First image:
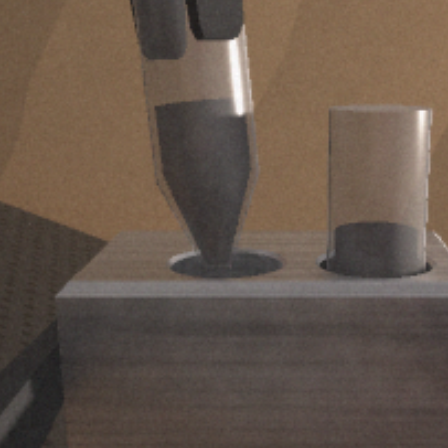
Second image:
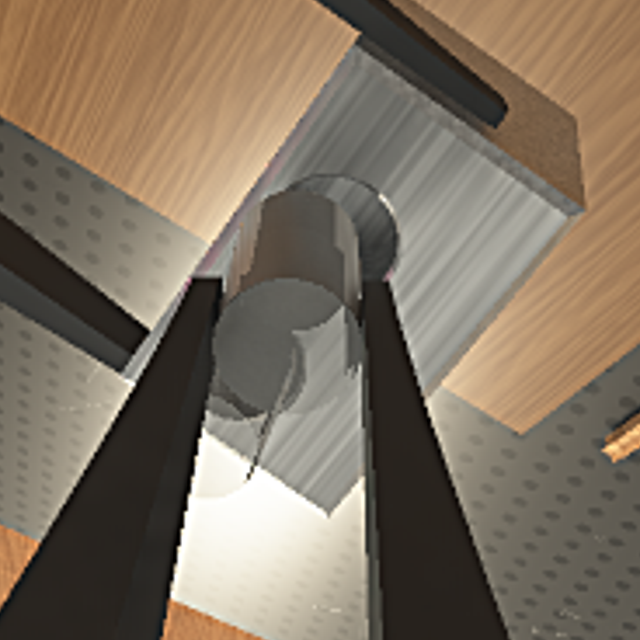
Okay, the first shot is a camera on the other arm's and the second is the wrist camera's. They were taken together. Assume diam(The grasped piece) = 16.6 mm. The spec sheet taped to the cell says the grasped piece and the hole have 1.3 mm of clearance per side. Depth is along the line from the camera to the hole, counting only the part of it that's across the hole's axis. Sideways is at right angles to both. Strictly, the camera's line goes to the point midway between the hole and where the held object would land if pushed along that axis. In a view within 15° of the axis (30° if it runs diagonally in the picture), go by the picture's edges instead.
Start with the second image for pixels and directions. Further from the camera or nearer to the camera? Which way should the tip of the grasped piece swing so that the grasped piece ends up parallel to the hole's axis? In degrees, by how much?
4 deg nearer

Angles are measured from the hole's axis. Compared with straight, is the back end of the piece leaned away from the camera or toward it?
Toward the camera

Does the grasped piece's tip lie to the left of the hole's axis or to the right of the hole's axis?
Left

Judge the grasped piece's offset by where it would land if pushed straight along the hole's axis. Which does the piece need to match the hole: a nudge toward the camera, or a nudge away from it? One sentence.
It needs a nudge away from the camera.

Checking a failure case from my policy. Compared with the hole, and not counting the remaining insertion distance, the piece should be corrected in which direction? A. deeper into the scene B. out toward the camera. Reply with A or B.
A

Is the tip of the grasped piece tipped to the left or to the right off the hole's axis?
Left
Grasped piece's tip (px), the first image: [218, 268]
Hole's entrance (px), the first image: [226, 261]
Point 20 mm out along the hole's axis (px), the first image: [223, 144]
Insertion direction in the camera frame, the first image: [0.00, 0.96, 0.27]
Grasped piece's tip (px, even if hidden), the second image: [300, 212]
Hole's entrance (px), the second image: [332, 240]
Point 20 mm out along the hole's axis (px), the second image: [309, 293]
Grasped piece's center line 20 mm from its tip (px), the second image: [295, 261]
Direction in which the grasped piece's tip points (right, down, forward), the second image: [0.00, -0.33, 0.94]
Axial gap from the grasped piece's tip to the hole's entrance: 0.5 mm
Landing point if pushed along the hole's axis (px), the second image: [301, 211]
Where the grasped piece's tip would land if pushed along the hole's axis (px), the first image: [218, 271]
